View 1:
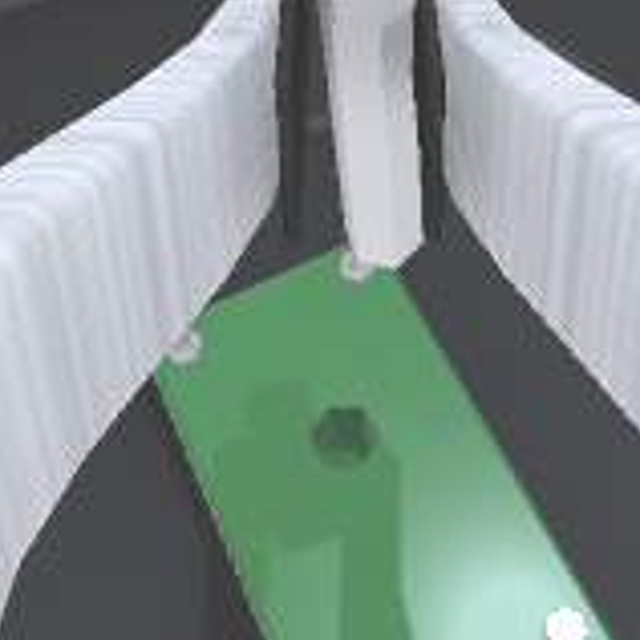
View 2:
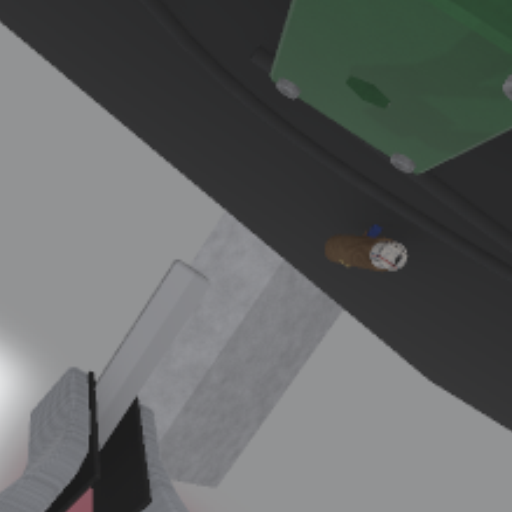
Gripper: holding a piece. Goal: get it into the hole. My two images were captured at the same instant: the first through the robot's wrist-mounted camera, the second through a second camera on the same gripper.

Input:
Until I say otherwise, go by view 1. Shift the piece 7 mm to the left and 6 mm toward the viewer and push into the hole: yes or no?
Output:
No. Tilt the piece's back end 3 degrees toward the viewer, pivoting on its tip. Turn it 9 degrees anticlockwise, as seen from its back end. Then make that move, and slide it straight in.
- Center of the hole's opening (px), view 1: (344, 436)
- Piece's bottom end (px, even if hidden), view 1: (384, 239)
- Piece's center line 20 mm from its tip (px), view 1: (375, 137)
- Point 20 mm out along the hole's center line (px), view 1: (337, 378)
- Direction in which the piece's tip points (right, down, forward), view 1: [0.06, 0.68, 0.73]
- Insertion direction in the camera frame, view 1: [0.03, 0.64, 0.77]
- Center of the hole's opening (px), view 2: (368, 92)
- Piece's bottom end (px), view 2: (193, 269)
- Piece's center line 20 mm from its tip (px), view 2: (140, 351)
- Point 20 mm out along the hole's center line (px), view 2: (304, 186)
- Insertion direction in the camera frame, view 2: [0.54, -0.82, -0.18]
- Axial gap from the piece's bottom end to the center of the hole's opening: 45 mm
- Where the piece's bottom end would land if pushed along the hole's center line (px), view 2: (324, 71)
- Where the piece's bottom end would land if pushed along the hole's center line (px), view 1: (388, 391)
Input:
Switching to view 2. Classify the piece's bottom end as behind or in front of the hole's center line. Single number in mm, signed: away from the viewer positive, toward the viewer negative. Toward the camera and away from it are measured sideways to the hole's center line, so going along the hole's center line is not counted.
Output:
3
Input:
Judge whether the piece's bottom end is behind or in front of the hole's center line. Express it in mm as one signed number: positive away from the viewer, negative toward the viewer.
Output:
3
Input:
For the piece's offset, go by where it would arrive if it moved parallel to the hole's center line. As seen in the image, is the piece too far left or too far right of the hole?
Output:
Too far left
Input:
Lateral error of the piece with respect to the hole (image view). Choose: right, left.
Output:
Left
